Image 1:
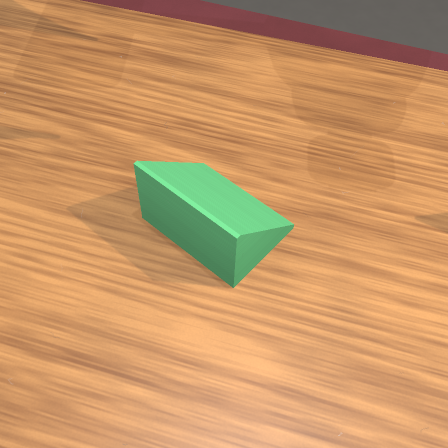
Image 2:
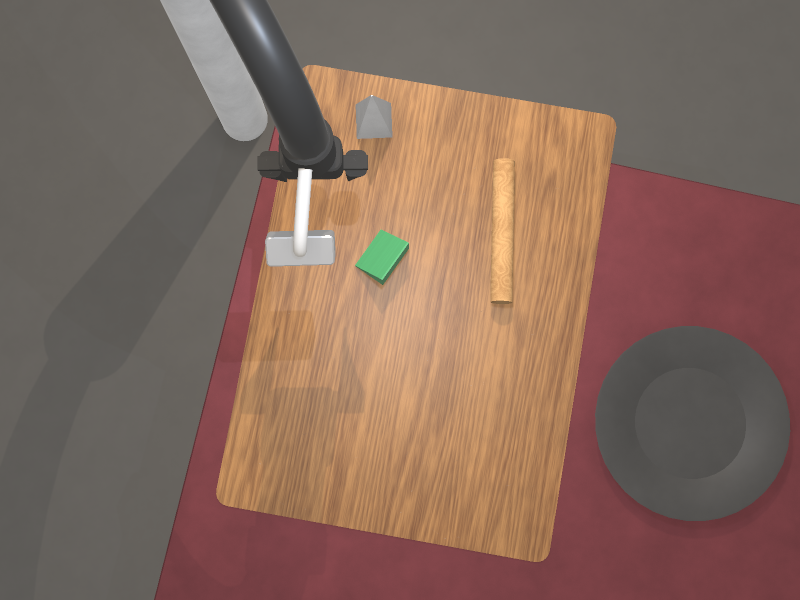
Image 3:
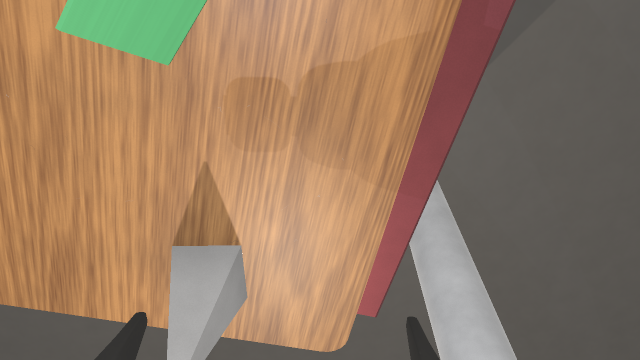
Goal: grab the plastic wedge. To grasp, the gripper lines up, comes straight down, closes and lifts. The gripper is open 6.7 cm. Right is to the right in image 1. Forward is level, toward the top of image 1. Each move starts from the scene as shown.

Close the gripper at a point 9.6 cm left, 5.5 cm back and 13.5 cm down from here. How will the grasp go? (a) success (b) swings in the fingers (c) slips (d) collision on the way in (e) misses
c

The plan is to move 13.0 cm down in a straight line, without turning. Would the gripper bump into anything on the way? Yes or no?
No

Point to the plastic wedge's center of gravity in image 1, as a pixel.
[208, 213]
